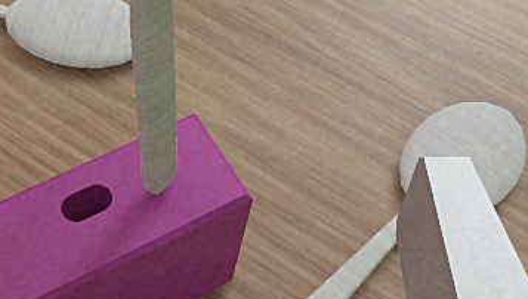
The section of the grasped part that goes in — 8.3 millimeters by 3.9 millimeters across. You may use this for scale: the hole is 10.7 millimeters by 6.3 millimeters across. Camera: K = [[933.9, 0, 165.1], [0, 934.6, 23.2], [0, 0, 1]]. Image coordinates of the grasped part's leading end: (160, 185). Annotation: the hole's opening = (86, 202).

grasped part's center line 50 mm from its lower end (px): (152, 32)
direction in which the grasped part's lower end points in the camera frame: [0.02, 0.63, 0.78]
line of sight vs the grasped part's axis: 29°
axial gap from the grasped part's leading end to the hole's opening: 0.000 m
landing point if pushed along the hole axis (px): (160, 185)
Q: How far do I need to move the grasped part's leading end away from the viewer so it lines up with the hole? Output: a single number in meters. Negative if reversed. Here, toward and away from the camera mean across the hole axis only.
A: -0.004
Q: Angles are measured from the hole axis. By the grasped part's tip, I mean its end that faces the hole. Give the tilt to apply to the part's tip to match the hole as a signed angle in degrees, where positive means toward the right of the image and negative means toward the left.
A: -4°
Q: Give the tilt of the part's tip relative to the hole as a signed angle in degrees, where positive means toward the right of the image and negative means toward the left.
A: +4°
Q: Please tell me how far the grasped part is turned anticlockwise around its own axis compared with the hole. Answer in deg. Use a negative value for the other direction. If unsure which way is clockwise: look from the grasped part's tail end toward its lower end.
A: +14
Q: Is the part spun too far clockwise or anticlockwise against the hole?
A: anticlockwise
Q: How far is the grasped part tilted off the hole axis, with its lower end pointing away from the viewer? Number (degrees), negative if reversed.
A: 0
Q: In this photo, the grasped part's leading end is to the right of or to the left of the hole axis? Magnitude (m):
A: right, 0.015 m
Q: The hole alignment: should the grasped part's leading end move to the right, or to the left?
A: left
